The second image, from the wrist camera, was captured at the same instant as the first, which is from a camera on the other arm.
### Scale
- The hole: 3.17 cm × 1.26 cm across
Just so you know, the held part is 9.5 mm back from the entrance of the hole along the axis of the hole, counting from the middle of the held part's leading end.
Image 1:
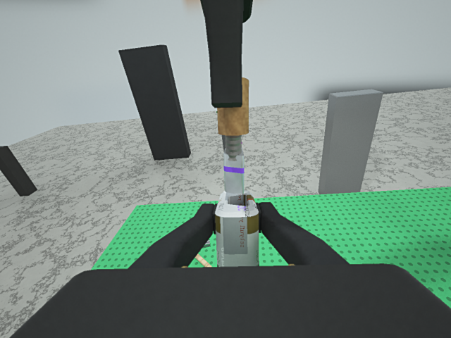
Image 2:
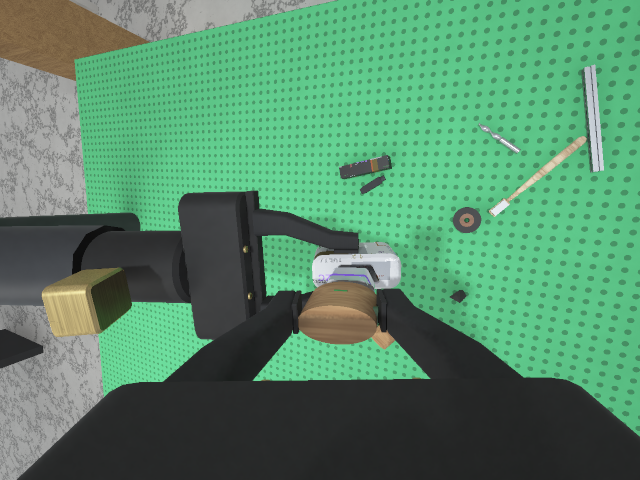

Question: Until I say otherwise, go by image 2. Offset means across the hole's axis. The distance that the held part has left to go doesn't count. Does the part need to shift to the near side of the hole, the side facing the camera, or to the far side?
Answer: far
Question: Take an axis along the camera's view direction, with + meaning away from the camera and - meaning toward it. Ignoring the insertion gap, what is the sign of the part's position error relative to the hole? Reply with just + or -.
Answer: -
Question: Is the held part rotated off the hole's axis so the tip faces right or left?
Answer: Right
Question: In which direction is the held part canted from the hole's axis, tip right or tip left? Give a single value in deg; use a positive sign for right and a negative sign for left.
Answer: +8.8
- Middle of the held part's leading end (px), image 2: (350, 275)
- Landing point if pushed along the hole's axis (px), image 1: (234, 200)
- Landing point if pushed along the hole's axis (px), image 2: (350, 271)
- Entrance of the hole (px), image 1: (237, 199)
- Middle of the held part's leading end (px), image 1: (234, 186)
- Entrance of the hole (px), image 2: (355, 274)
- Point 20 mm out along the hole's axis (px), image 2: (357, 284)
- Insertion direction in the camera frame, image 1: [0.03, 0.99, 0.12]
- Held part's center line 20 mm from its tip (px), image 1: (233, 156)
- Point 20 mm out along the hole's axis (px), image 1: (236, 169)
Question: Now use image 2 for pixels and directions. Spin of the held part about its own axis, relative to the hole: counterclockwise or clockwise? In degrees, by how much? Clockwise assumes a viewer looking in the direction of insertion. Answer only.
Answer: 0.0°
